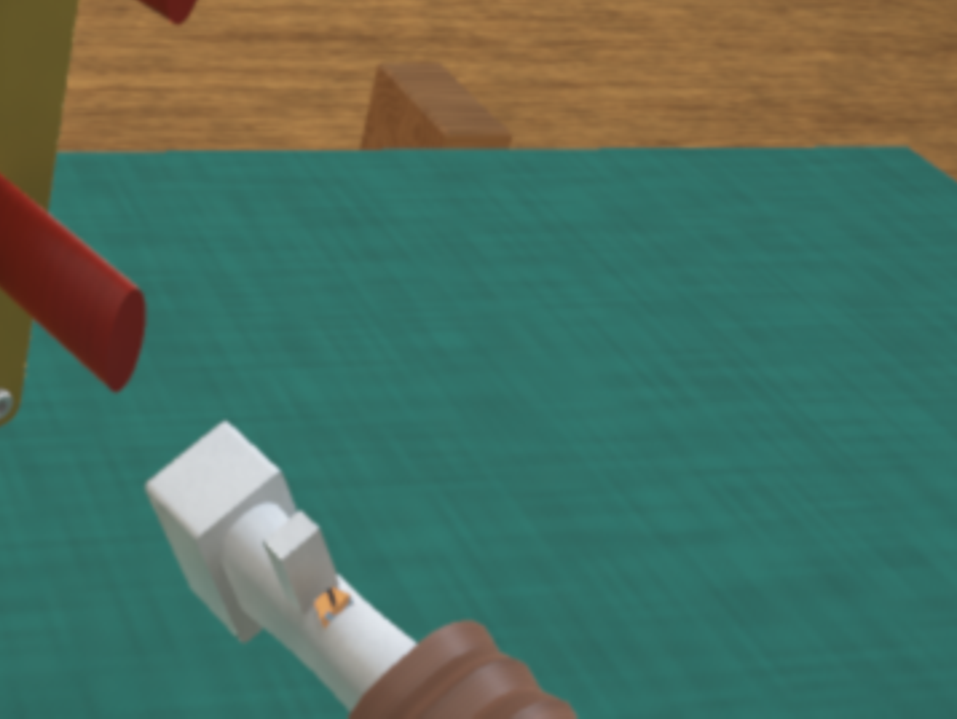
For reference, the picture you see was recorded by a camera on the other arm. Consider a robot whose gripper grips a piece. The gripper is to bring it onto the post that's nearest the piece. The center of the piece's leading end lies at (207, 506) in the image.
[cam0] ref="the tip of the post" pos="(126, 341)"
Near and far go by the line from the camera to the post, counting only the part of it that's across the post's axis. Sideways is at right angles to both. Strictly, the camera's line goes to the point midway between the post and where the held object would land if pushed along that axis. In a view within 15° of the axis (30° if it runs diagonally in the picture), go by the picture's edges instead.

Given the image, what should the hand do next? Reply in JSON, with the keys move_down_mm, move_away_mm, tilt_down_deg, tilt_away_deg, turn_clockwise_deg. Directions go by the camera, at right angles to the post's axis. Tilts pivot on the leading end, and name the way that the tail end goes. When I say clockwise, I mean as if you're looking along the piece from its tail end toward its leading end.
{"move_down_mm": -8.6, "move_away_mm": -11.7, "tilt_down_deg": -2, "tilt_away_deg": 1, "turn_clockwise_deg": 30}
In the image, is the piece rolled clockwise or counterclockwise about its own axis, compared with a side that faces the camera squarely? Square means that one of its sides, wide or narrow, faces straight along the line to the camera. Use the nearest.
Clockwise
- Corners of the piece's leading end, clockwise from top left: (142, 484), (225, 418), (269, 526), (191, 590)
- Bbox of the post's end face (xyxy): [106, 288, 146, 392]
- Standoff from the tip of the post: 18 mm
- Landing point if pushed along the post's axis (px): (124, 427)
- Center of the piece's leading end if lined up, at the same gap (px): (212, 416)
